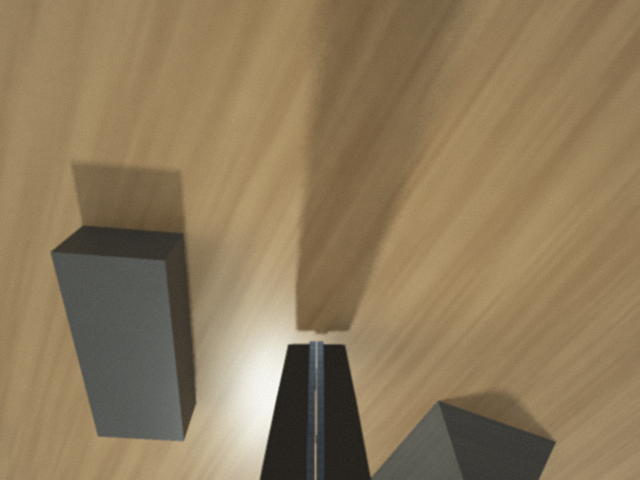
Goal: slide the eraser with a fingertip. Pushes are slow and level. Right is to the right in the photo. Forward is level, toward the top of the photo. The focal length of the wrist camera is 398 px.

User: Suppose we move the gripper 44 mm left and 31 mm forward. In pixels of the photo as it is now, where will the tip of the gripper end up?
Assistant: (107, 249)

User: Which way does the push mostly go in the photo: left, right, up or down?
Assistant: left

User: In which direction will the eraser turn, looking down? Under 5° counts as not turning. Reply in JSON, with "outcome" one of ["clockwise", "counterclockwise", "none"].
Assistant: {"outcome": "counterclockwise"}

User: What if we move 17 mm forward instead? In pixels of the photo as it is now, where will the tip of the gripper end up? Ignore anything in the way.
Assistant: (316, 301)
